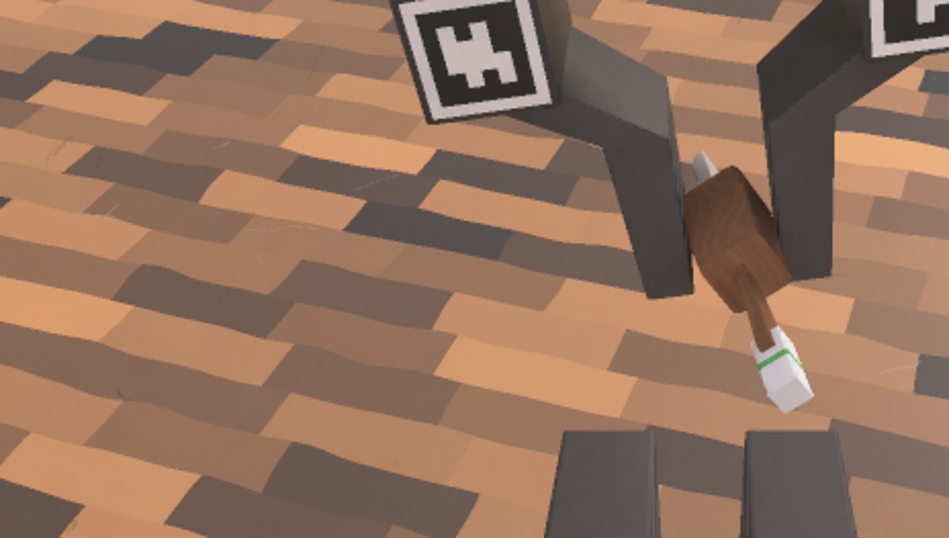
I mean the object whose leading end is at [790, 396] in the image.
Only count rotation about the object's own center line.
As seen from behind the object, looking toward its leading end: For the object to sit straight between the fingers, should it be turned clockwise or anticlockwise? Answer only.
anticlockwise

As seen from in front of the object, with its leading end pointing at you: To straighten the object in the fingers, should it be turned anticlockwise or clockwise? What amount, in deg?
25 degrees clockwise

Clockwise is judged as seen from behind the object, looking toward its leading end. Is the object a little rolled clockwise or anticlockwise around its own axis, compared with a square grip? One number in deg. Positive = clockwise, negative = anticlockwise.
25
